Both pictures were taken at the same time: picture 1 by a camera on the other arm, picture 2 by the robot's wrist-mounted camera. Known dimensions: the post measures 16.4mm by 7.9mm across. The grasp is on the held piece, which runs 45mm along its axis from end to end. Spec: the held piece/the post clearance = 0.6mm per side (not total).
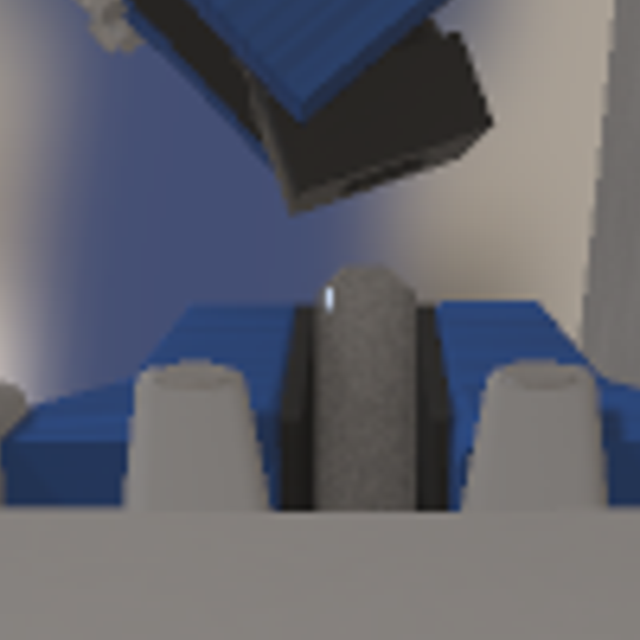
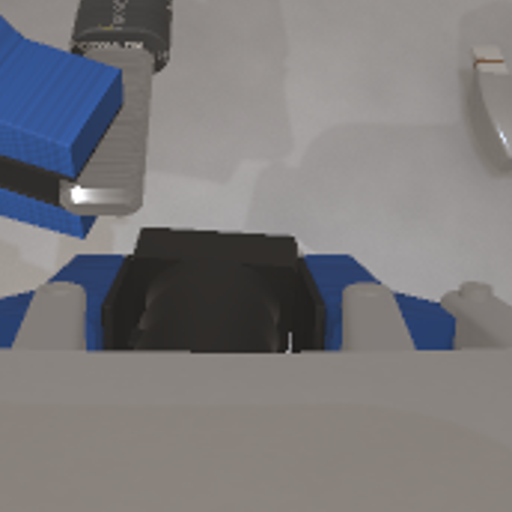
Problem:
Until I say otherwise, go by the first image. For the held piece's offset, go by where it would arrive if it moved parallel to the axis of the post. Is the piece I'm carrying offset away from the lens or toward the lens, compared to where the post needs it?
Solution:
It's offset away from the lens.
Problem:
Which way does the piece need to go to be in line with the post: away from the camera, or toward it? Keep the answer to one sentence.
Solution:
It needs to go toward the camera.
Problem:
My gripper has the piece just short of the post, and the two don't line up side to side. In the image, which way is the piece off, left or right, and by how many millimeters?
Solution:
Right, 1.8 mm
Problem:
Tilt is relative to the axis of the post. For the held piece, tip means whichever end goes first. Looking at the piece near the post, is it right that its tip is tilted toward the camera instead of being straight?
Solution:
No
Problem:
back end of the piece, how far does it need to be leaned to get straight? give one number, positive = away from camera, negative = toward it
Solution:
+6°
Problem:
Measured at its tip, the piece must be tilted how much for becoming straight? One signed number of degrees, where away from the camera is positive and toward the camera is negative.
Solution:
-6°
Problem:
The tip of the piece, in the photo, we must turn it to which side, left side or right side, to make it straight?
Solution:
left
